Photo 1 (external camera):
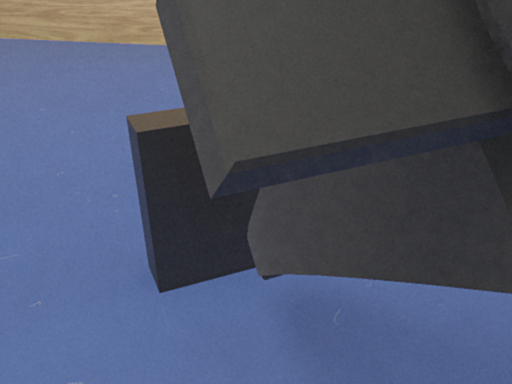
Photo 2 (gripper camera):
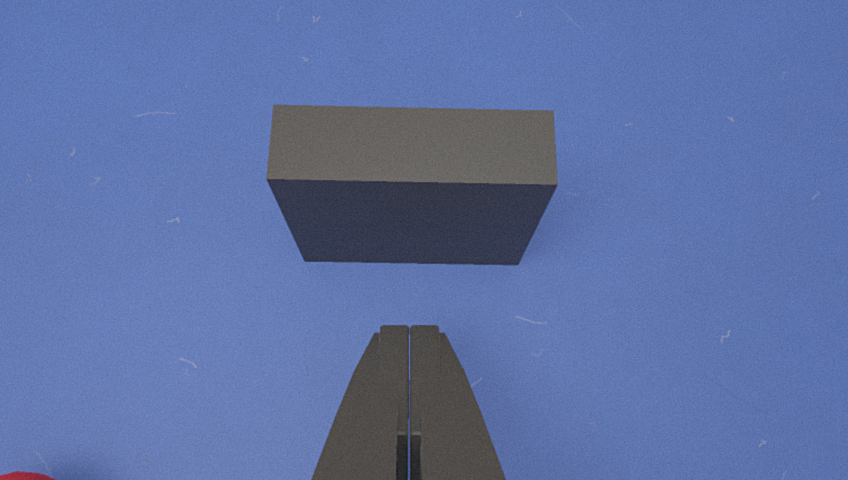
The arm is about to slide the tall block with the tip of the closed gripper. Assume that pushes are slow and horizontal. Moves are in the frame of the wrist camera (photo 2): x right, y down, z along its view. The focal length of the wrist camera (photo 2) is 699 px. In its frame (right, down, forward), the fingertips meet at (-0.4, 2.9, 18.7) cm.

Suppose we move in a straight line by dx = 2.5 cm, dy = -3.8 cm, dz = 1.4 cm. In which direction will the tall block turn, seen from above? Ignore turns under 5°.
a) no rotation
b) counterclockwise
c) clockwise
b
